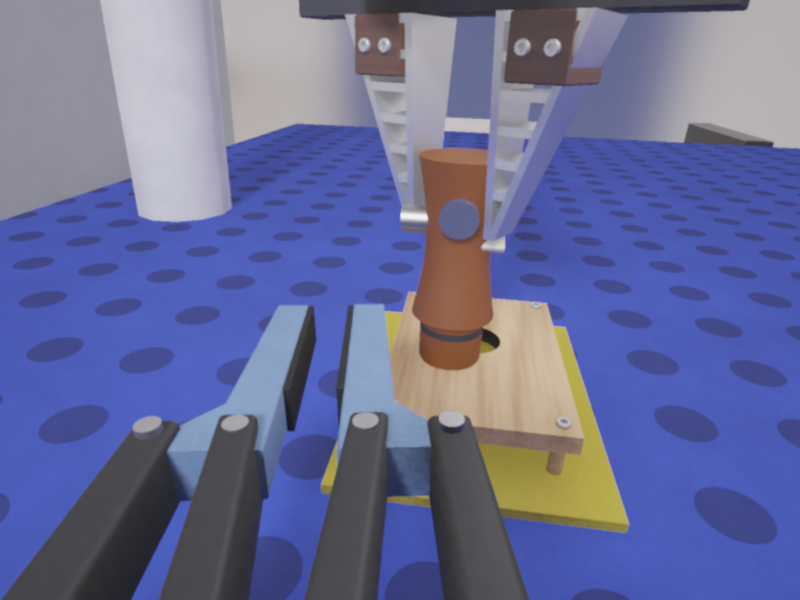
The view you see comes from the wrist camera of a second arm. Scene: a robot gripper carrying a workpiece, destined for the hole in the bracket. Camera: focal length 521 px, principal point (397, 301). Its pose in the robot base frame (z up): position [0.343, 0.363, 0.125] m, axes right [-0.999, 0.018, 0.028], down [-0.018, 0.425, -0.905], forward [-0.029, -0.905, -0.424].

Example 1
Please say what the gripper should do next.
Move the workpiece 0.82 cm right and 1.63 cm away from the camera. Then guide it straight in.
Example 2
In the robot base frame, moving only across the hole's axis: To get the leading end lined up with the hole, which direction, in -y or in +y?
-y
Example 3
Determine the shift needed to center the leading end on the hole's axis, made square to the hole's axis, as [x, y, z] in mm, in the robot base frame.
[-10.9, -14.7, 0.0]
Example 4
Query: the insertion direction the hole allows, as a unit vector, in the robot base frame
[0.00, 0.00, -1.00]
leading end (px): (448, 354)
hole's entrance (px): (471, 339)
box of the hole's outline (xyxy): [442, 325, 500, 353]
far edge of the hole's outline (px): (472, 325)
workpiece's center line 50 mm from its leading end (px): (459, 227)
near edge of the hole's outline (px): (470, 353)
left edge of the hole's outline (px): (442, 336)
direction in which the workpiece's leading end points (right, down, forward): [-0.03, 0.90, 0.42]
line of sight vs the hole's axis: 61 degrees
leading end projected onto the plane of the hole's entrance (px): (448, 357)
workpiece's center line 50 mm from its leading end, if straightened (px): (459, 227)
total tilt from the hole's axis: 0 degrees
